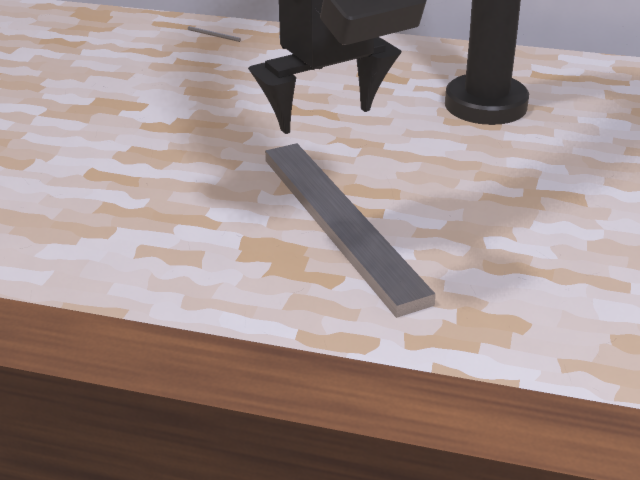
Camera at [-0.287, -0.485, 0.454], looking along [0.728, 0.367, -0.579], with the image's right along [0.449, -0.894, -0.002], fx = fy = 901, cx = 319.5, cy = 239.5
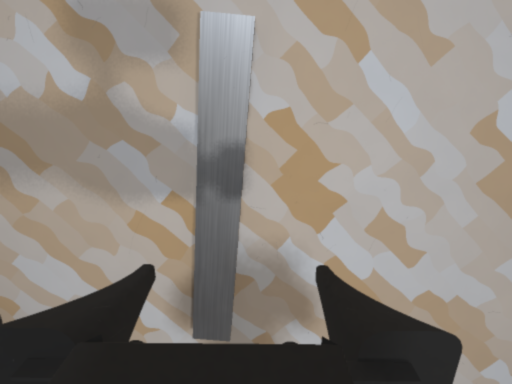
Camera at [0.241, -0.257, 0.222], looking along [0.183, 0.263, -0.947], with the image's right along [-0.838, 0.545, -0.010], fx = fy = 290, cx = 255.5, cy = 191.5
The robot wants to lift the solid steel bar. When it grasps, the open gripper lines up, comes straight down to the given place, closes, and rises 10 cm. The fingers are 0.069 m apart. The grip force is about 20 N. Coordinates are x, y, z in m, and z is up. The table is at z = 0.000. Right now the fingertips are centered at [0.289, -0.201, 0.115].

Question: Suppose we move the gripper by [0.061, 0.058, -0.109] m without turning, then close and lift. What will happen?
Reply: It swings in the fingers, since they grip too far from its center of mass.

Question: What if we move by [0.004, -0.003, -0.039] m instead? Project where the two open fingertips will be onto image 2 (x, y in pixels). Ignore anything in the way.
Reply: [169, 230] and [293, 231]

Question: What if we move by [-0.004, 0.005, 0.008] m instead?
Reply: [163, 287] and [332, 288]
